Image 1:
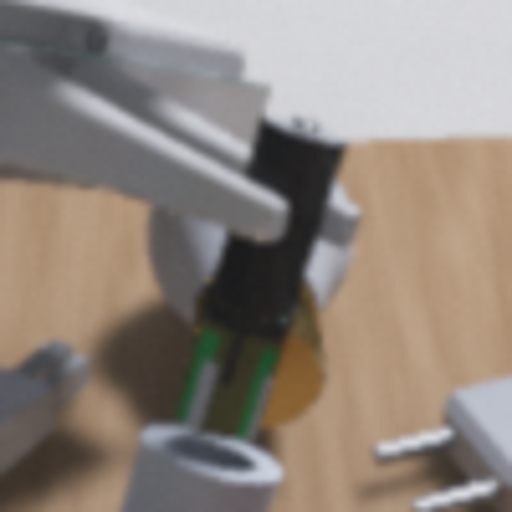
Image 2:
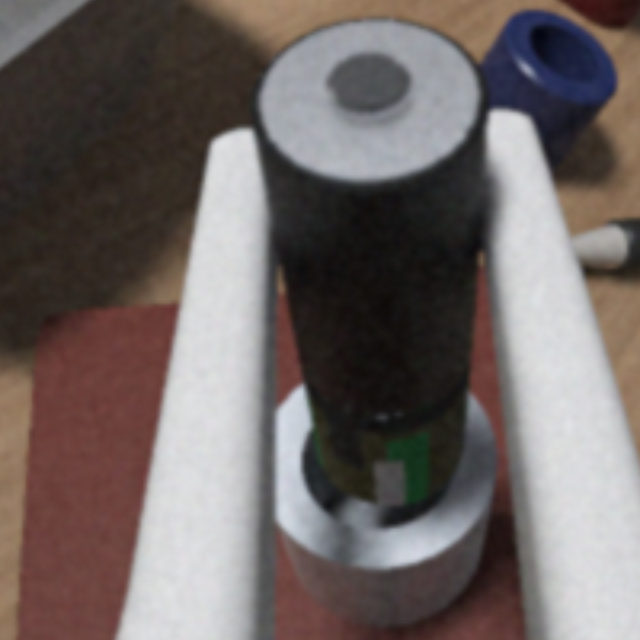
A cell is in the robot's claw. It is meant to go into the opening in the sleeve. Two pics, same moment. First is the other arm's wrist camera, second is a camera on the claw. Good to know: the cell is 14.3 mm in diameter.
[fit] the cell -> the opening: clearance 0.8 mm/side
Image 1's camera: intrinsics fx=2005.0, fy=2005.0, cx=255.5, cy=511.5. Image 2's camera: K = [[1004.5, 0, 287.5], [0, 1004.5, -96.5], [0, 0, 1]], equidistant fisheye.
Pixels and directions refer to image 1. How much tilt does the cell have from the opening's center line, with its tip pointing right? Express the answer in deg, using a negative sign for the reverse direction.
-1

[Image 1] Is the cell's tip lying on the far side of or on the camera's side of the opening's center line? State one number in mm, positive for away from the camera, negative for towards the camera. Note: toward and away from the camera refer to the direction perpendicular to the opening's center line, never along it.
-1.0

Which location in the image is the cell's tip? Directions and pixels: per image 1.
(214,426)

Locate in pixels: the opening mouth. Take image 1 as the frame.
(211,453)

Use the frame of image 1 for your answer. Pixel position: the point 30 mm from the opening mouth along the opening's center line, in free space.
(262,279)

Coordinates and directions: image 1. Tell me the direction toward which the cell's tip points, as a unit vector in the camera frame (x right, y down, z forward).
[-0.29, 0.91, 0.31]

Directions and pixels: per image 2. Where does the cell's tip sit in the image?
(390,441)

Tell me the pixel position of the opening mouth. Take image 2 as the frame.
(378,458)

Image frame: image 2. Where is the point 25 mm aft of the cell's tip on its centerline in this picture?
(383,313)

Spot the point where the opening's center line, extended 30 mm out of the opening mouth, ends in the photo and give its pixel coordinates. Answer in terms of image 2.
(366,317)

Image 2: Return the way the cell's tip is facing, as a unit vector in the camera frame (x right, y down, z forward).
[0.10, 0.81, 0.57]

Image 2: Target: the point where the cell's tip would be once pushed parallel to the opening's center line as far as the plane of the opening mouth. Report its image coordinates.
(391,458)

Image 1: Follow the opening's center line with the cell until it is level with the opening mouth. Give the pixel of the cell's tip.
(206,453)
